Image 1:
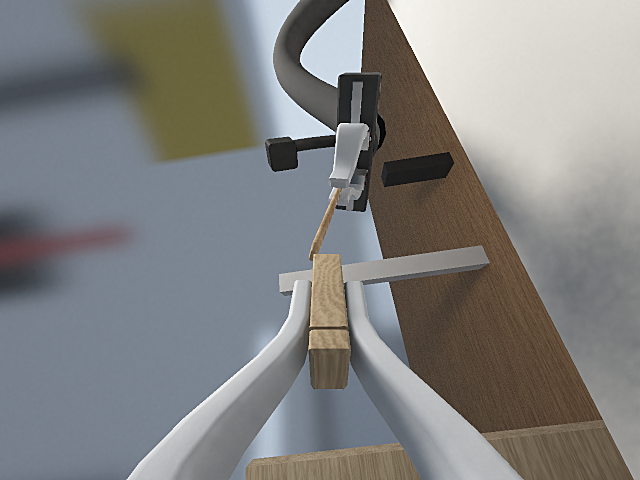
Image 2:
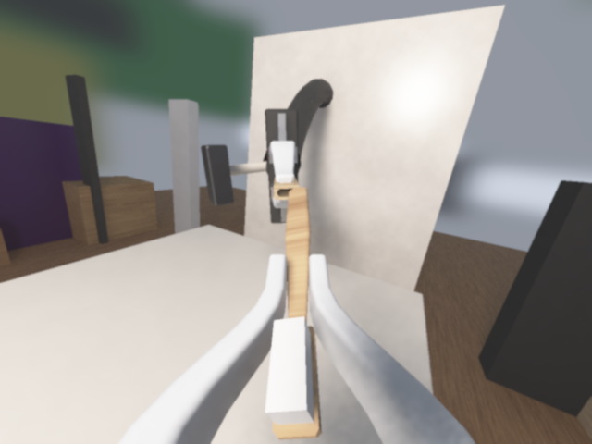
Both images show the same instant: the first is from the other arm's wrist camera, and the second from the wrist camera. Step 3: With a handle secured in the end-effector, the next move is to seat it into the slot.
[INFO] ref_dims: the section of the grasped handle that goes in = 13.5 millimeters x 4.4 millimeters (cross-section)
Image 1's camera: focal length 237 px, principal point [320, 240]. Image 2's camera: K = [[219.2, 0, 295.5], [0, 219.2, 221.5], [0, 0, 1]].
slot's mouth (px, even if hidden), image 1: [326, 272]
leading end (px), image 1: [312, 255]
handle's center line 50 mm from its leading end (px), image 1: [331, 209]
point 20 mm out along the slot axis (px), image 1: [326, 246]
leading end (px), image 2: [298, 189]
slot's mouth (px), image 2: [286, 192]
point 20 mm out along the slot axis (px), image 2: [287, 198]
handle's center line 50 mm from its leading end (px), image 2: [297, 231]
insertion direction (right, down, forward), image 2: [-0.07, -0.35, 0.93]
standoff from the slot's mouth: 22.1 mm
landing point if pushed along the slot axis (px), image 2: [295, 183]
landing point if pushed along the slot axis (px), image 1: [310, 284]

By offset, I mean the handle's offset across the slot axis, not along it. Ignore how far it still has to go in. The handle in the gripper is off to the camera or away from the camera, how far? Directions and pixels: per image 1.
Away from the camera, 7.7 mm.

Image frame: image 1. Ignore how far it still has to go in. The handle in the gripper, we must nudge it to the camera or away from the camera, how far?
To the camera, 7.7 mm.

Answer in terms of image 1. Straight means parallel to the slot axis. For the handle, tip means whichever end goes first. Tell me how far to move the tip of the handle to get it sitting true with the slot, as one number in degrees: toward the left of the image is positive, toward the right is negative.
-14°

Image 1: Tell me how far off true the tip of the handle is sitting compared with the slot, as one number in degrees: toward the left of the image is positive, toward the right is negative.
14°

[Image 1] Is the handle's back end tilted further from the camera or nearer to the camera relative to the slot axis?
nearer

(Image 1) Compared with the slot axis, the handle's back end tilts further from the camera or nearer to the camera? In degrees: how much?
nearer, 5 degrees

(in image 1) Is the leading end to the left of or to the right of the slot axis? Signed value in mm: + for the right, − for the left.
-7.3

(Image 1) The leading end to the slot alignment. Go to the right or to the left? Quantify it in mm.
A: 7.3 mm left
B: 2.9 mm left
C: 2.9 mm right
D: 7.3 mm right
D

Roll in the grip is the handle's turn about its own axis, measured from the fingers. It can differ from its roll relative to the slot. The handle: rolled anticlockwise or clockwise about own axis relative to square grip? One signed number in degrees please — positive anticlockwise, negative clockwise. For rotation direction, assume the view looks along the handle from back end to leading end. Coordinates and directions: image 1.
+13

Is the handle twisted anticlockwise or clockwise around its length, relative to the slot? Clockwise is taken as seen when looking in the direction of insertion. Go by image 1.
anticlockwise
